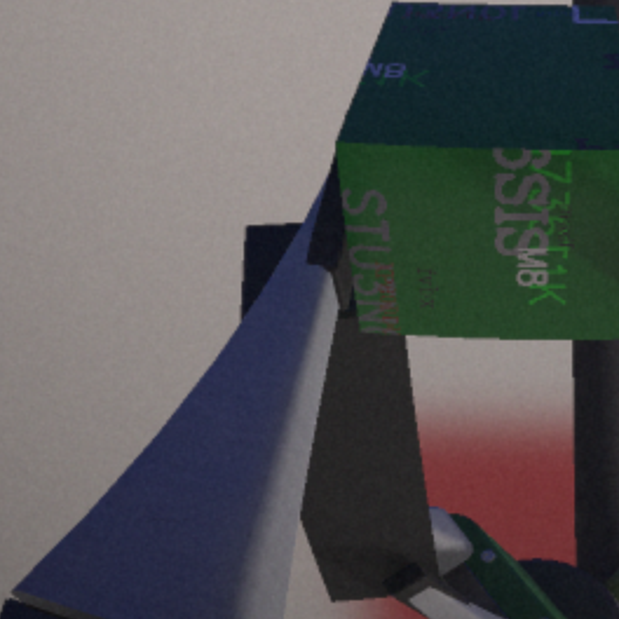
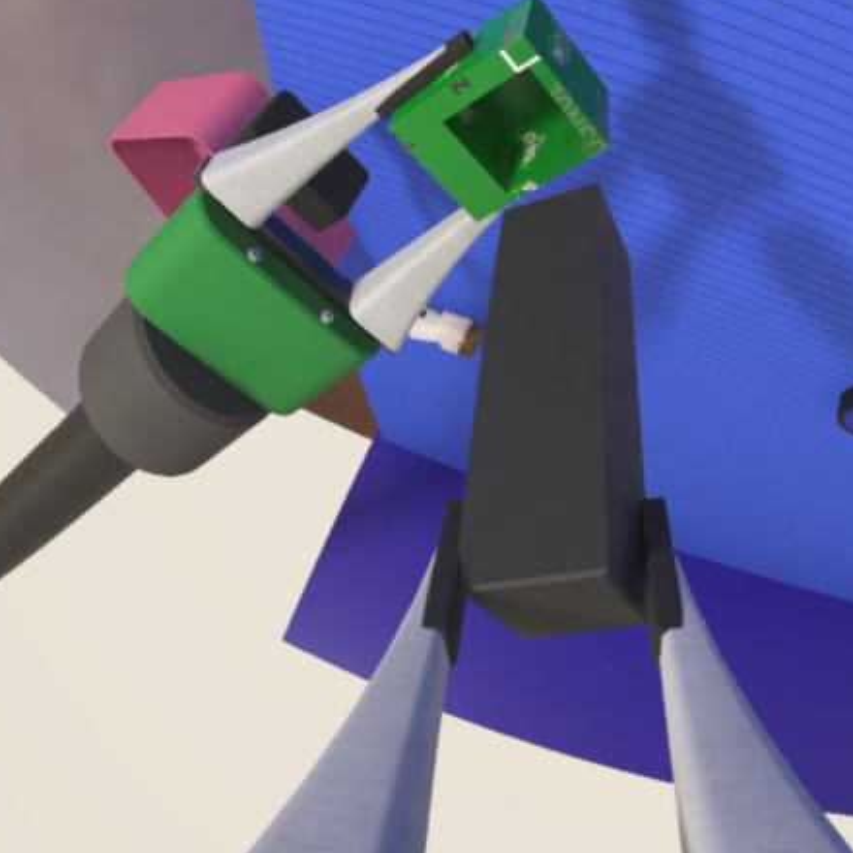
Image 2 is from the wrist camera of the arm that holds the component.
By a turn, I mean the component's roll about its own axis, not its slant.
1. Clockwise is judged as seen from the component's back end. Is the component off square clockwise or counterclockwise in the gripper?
counterclockwise
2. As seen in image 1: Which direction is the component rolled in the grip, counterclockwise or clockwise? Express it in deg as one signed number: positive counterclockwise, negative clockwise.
-19.5
